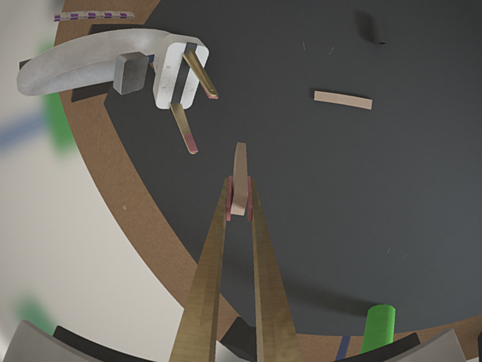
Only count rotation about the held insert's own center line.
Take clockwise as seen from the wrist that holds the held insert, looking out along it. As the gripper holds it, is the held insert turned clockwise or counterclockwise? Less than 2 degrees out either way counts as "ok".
Clockwise

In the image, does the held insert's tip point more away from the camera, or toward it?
Away
